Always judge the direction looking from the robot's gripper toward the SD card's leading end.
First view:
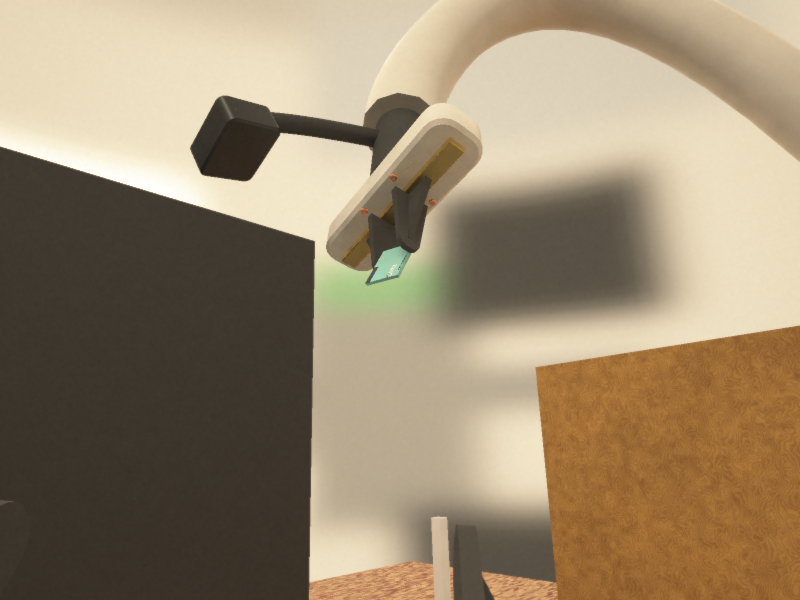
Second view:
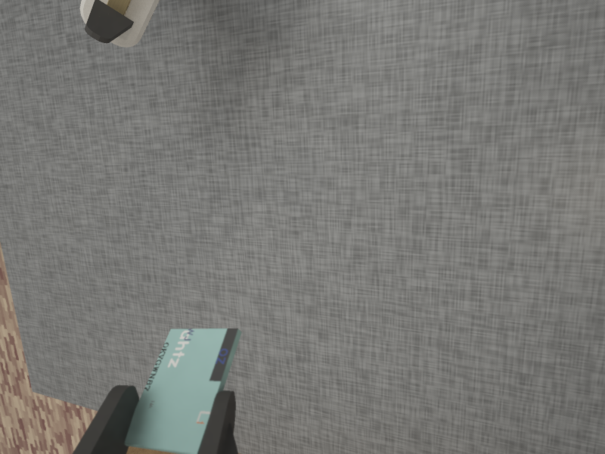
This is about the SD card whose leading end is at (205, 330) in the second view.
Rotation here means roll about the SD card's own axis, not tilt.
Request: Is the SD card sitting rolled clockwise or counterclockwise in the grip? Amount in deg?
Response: 22 degrees counterclockwise
